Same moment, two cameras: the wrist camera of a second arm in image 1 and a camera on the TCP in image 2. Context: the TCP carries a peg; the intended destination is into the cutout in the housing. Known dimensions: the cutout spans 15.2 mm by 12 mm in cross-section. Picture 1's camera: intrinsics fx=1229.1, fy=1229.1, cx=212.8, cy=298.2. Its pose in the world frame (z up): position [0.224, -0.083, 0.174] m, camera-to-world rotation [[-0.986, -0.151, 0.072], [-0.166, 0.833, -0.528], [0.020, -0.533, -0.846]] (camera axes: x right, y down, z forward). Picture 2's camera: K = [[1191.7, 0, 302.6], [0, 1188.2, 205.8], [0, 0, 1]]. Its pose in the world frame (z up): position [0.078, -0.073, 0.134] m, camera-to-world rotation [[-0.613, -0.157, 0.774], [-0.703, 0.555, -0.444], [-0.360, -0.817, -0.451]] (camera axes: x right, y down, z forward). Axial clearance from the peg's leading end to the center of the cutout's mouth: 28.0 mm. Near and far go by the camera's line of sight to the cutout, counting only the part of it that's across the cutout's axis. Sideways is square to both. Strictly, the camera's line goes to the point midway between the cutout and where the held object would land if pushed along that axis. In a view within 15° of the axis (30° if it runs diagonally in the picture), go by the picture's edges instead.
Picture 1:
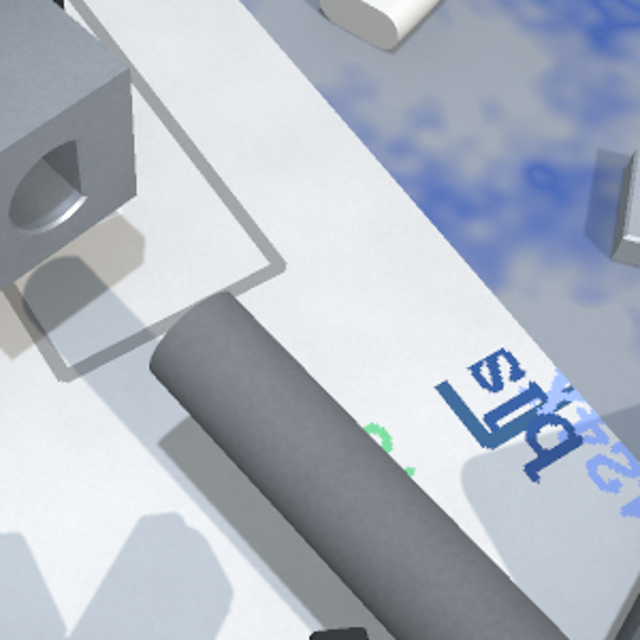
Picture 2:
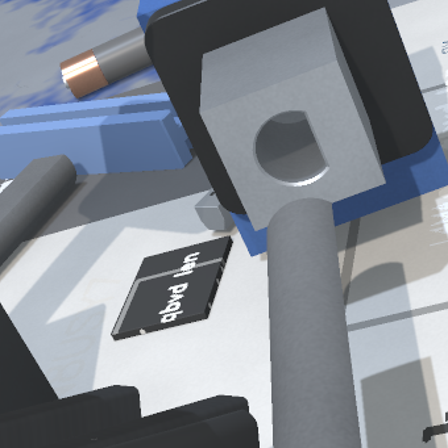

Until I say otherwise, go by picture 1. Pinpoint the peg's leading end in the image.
(193,333)
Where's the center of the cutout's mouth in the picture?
(56,188)
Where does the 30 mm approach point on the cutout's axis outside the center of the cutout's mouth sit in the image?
(205,328)
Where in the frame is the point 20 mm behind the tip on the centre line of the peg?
(297,443)
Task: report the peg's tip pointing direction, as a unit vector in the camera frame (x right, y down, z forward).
[-0.65, -0.67, 0.35]
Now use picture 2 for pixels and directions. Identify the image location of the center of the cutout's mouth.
(294,148)
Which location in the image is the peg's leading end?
(309,234)
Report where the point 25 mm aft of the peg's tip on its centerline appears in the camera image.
(317,320)
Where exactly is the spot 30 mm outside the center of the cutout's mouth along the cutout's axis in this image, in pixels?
(303,222)
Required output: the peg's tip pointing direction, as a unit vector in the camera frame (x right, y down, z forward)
[-0.04, -0.52, 0.86]
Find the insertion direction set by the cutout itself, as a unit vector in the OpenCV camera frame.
[-0.06, -0.46, 0.88]
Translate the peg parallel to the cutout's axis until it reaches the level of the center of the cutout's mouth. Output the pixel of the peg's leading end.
(300,165)
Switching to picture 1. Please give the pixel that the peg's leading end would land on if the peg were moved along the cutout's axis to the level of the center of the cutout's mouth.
(58,205)
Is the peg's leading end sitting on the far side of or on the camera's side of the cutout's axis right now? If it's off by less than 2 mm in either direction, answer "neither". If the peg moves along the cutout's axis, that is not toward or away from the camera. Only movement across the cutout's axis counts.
far side
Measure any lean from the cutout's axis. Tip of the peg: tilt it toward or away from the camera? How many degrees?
Away, 2°
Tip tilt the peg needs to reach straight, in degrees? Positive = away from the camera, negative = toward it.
+2°
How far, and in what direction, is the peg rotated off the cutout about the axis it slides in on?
17 degrees clockwise
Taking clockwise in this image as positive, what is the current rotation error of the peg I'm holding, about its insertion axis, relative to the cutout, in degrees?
+17°
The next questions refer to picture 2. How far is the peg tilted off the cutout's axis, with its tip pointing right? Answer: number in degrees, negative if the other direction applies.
1
